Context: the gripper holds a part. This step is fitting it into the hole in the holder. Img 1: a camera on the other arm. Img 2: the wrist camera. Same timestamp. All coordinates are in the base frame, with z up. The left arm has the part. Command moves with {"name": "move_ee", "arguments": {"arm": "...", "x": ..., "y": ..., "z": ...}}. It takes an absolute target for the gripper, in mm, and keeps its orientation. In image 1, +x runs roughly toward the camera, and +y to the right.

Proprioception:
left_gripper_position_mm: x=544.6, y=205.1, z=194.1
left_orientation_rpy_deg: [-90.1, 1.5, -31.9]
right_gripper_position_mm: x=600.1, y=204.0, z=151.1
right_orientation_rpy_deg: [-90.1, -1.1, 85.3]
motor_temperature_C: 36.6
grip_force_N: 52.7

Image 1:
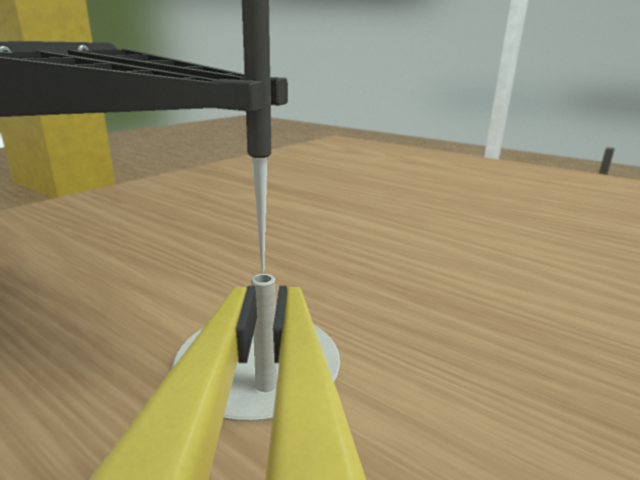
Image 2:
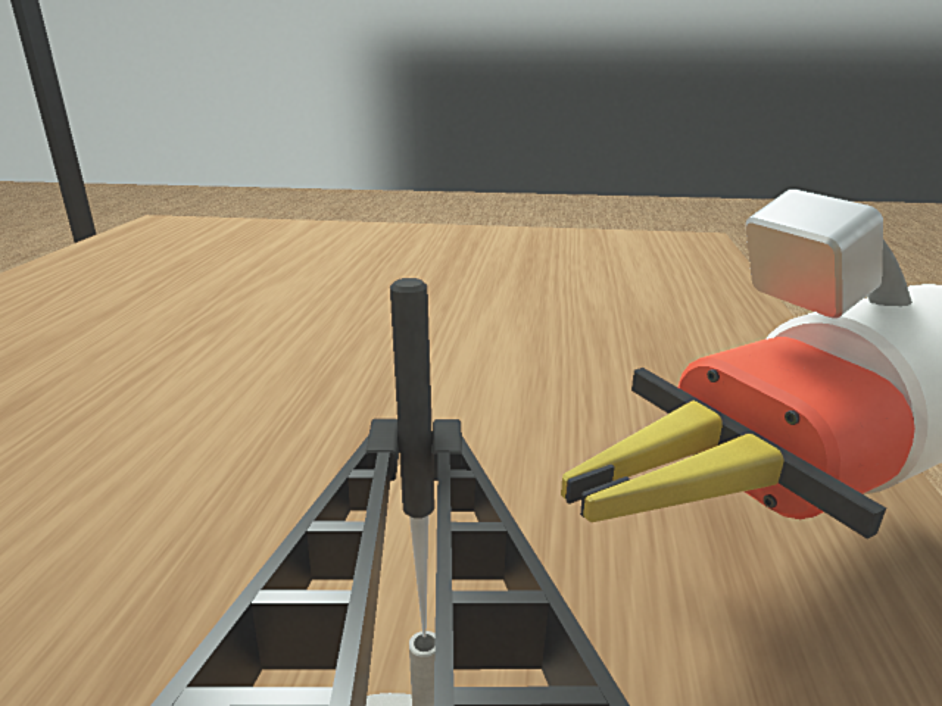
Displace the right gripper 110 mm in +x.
{"name": "move_ee", "arguments": {"arm": "right", "x": 710.1, "y": 204.0, "z": 151.1}}
